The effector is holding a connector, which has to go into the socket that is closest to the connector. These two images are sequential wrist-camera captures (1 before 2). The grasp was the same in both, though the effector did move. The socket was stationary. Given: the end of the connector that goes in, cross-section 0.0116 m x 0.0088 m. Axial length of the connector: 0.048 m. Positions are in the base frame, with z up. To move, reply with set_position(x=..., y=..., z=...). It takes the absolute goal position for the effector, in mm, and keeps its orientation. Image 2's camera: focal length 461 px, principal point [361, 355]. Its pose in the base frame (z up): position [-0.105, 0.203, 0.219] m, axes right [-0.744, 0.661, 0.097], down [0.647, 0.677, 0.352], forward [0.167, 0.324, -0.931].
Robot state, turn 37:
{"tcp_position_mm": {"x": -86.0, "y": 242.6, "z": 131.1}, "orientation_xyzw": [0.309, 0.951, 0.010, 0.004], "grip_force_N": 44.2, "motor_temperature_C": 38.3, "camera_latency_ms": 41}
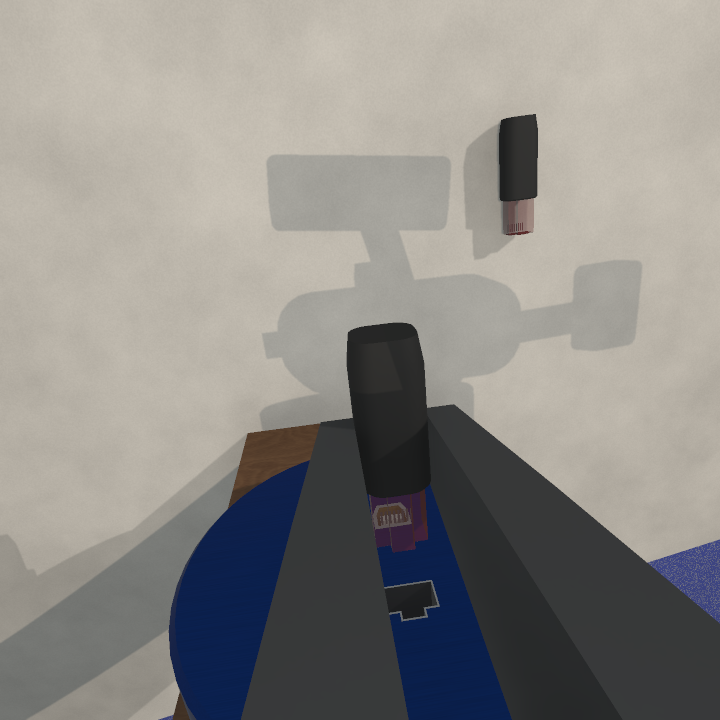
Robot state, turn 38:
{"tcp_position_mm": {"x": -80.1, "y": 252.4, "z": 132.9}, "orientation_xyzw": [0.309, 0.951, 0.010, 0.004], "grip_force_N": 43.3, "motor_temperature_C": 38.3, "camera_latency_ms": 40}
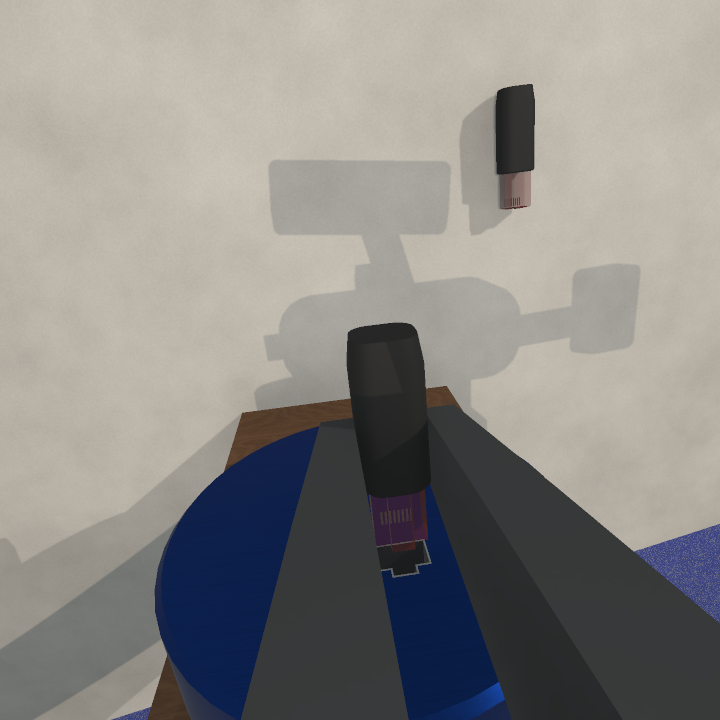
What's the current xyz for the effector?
{"x": -80.1, "y": 252.4, "z": 132.9}

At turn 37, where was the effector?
{"x": -86.0, "y": 242.6, "z": 131.1}

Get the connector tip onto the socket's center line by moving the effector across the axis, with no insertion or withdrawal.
set_position(x=-80.0, y=252.3, z=132.9)
